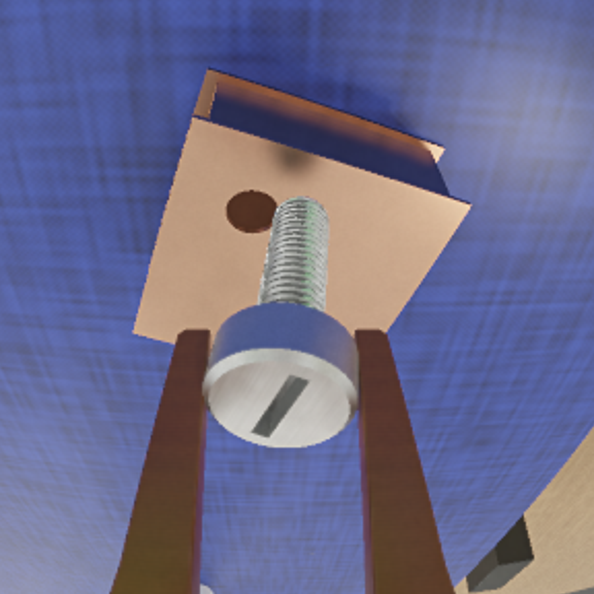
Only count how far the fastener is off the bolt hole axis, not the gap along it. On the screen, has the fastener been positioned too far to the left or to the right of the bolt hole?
It has been positioned too far to the right.
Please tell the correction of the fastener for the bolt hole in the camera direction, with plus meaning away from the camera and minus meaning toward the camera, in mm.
+7.3 mm
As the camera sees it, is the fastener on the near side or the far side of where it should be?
the near side
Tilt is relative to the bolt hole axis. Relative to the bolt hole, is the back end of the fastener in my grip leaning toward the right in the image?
No
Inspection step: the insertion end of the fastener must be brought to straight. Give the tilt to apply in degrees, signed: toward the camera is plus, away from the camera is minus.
4.0°
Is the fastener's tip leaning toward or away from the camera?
It's leaning away from the camera.
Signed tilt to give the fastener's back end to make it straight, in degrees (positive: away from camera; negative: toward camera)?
+4.0°
